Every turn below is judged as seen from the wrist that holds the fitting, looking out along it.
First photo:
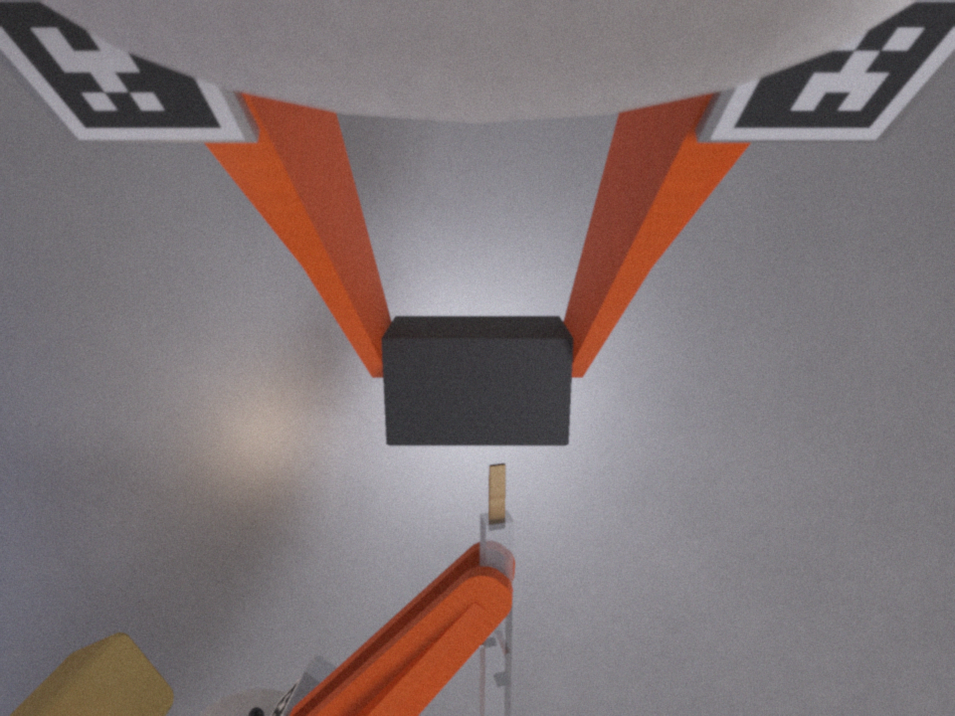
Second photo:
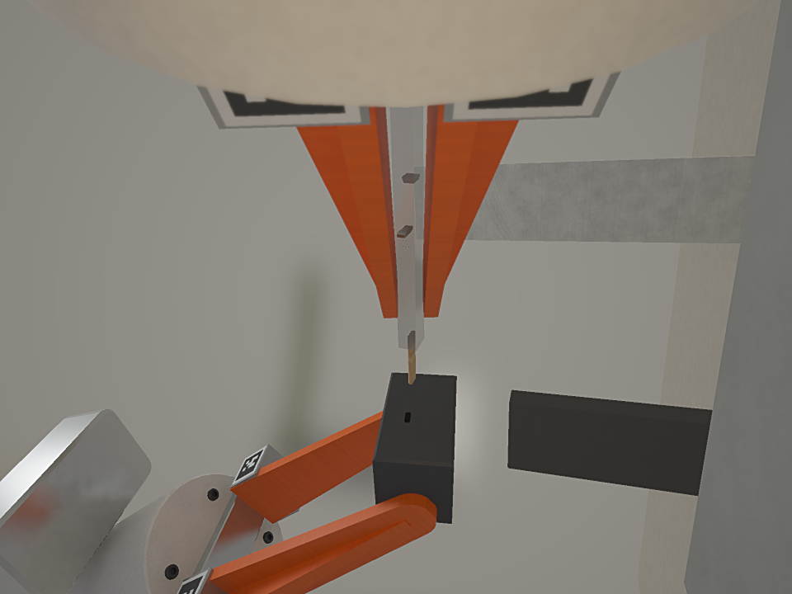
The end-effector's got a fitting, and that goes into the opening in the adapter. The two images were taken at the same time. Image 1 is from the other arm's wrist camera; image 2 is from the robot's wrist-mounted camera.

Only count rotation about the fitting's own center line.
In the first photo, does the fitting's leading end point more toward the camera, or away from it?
toward

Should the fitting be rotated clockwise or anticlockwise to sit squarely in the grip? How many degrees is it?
anticlockwise, 21°
